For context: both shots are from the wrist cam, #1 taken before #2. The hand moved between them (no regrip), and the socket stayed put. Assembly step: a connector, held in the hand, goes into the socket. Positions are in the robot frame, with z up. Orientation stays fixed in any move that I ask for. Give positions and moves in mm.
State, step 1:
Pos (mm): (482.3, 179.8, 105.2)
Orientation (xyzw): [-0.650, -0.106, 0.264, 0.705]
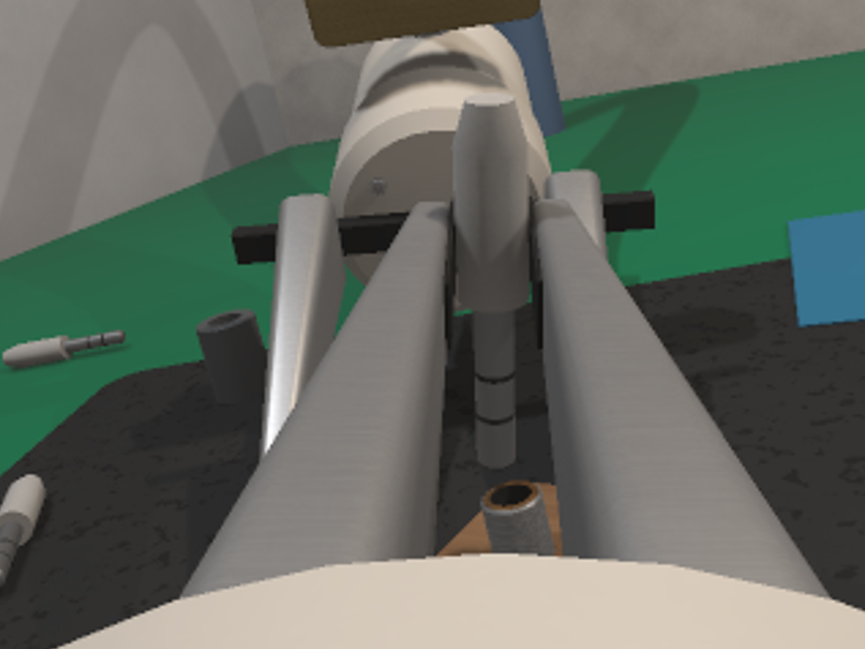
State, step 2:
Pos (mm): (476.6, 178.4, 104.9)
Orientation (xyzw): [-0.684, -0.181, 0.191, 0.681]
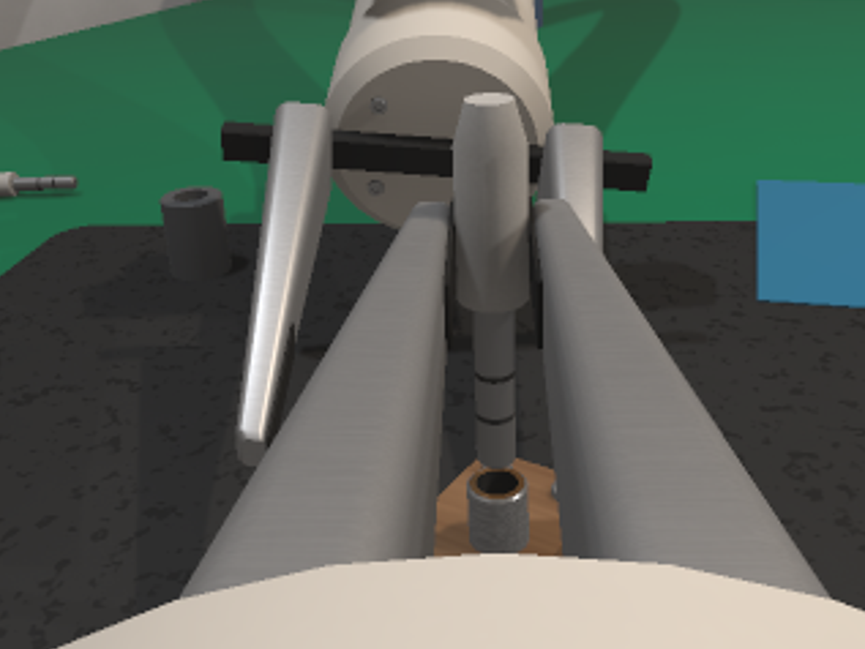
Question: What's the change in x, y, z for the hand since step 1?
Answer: (-5.7, -1.4, -0.3)
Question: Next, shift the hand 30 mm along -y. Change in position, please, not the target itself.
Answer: (0.0, -30.0, 0.0)
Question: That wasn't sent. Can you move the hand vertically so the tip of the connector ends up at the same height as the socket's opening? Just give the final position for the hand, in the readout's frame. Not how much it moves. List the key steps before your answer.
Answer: Now at (476.6, 178.4, 104.9)
Move by (0.0, 0.0, -4.0)
x: 476.6 + 0.0 = 476.6
y: 178.4 + 0.0 = 178.4
z: 104.9 - 4.0 = 100.9
Final answer: (476.6, 178.4, 100.9)
